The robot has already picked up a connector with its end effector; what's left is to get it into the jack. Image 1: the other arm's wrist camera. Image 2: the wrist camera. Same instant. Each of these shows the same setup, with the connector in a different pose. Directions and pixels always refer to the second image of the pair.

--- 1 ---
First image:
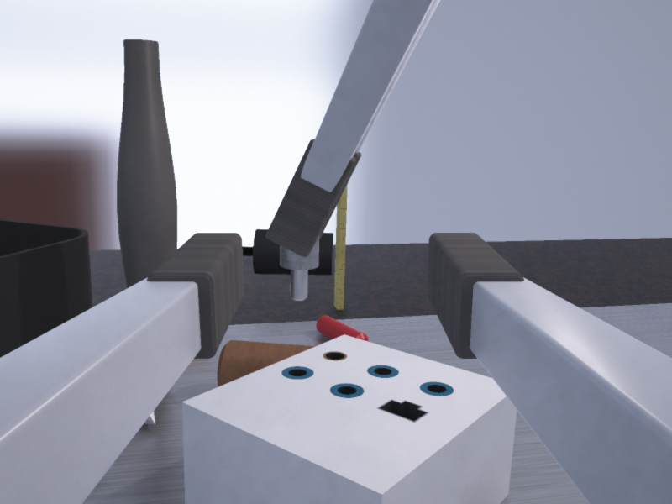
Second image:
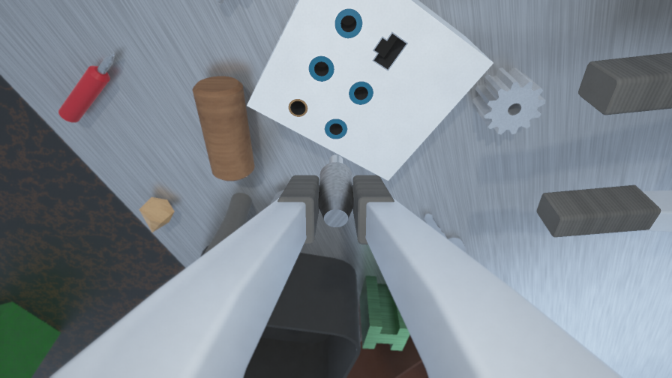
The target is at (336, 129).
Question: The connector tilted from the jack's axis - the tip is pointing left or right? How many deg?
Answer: 0°
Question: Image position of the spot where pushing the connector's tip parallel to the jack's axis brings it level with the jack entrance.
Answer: (336, 129)

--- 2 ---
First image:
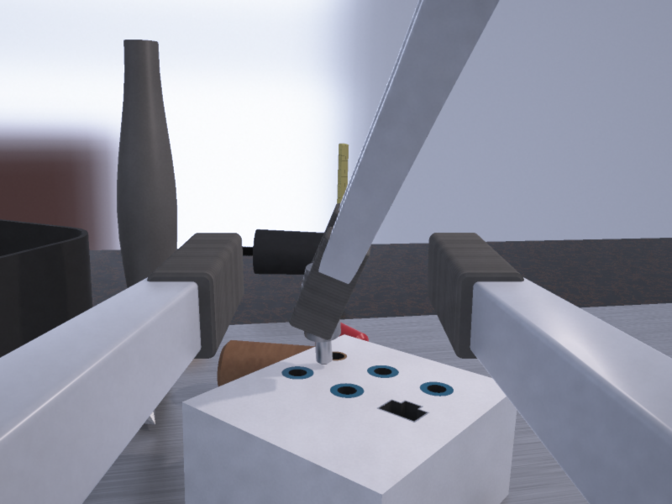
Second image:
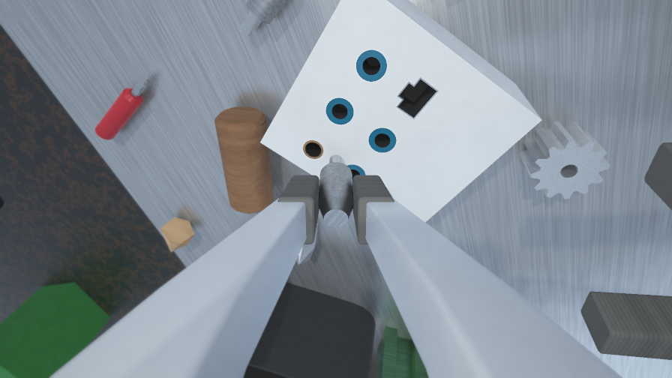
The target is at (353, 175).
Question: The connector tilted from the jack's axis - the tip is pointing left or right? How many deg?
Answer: 11° left
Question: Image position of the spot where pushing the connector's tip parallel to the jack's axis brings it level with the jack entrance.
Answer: (336, 157)

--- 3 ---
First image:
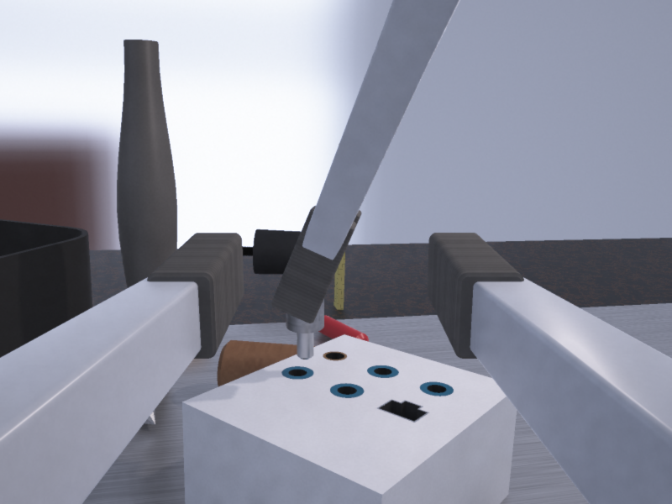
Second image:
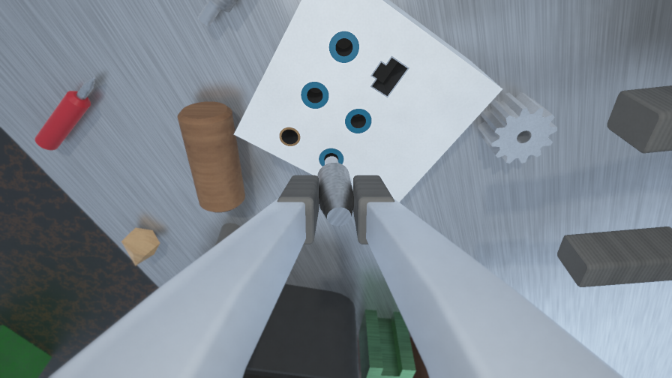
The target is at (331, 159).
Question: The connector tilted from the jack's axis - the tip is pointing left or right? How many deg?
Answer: 5° left
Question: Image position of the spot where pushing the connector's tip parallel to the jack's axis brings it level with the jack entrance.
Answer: (331, 154)

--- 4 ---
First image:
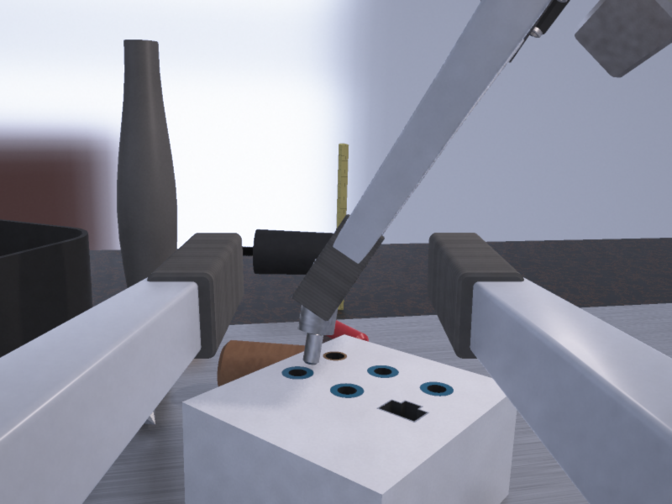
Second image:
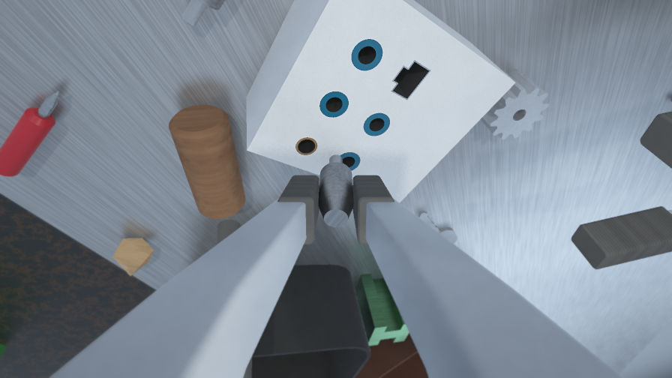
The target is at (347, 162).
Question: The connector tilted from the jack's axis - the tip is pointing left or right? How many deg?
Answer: 9° right
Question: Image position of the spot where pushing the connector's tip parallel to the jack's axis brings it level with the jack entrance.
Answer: (335, 157)
